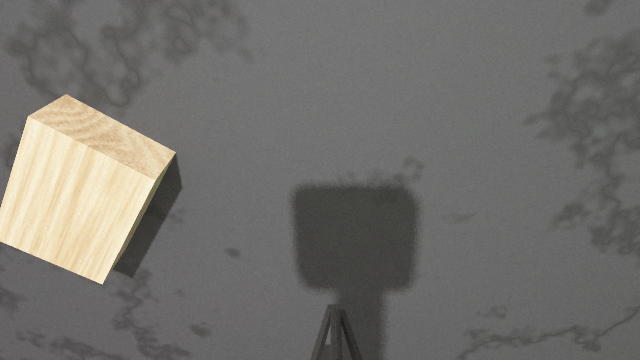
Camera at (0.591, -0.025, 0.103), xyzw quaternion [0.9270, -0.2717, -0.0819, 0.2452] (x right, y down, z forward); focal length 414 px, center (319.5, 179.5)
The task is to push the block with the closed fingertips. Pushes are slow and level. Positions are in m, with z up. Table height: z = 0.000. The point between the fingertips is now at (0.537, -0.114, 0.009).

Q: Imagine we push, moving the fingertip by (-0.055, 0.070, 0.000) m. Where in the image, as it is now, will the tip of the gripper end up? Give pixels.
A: (47, 241)

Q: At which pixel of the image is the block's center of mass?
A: (85, 194)

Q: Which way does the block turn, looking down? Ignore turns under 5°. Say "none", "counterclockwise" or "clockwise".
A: clockwise
